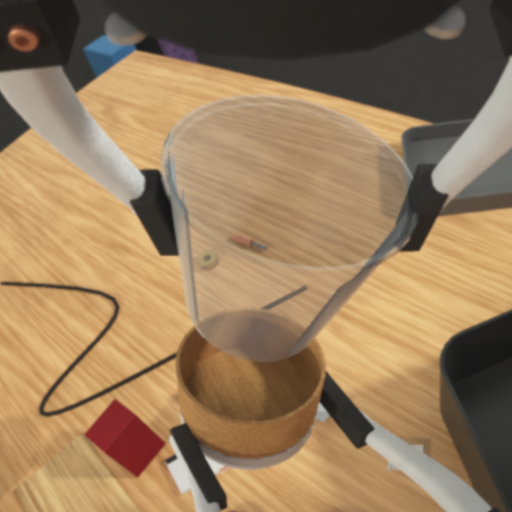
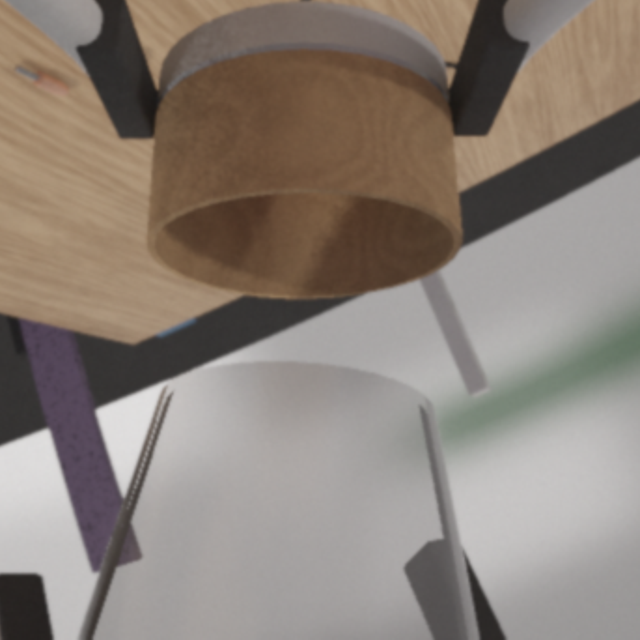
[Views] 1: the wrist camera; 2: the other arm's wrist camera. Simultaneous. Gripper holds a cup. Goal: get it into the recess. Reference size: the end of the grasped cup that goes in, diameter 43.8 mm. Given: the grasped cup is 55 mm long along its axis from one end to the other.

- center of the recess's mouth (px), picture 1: (250,361)
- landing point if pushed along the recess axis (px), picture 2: (296,256)
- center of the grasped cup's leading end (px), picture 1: (255,302)
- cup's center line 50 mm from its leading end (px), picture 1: (290,184)
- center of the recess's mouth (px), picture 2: (304,252)
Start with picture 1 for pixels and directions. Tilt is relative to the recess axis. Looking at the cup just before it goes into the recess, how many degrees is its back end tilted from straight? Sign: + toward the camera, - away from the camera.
+7°
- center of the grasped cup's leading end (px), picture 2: (296,414)
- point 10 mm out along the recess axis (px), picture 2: (304,310)
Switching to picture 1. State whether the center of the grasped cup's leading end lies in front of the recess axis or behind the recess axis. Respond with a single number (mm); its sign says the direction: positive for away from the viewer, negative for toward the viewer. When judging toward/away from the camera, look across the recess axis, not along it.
3
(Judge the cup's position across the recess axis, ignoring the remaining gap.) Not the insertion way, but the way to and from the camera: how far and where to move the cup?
3 mm closer to the camera
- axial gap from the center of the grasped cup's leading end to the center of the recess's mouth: 27 mm
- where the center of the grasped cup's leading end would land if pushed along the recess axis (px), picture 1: (251,355)
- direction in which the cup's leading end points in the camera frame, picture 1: [-0.20, 0.72, 0.66]
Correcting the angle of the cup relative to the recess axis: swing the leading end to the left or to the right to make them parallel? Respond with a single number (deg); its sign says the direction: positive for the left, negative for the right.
-8
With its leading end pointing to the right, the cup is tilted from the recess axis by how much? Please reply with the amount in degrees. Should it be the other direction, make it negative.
-8
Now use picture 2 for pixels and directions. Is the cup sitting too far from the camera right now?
Yes
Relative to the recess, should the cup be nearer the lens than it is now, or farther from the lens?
Nearer
